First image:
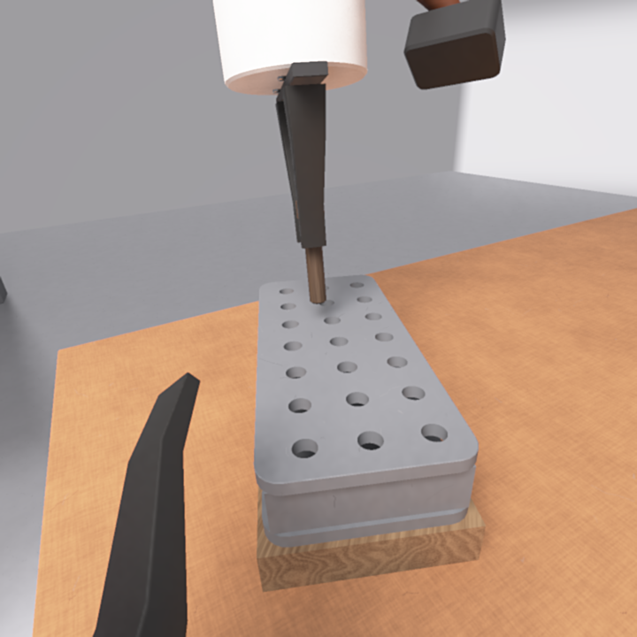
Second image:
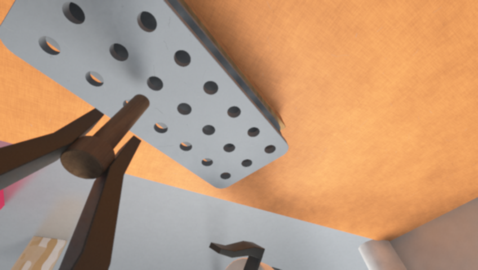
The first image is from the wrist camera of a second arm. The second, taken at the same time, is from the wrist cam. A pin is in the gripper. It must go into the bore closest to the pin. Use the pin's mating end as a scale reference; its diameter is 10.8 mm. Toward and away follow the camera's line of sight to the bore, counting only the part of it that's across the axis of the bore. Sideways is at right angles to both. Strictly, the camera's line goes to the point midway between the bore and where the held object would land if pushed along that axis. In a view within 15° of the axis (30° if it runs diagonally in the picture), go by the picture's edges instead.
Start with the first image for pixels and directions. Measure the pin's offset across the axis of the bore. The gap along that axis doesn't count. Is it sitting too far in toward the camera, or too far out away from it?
Too far in toward the camera

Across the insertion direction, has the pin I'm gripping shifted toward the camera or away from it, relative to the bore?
It has shifted toward the camera.

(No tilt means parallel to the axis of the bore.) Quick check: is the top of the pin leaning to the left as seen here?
Yes.

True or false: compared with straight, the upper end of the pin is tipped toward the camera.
False

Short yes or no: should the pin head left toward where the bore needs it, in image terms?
No
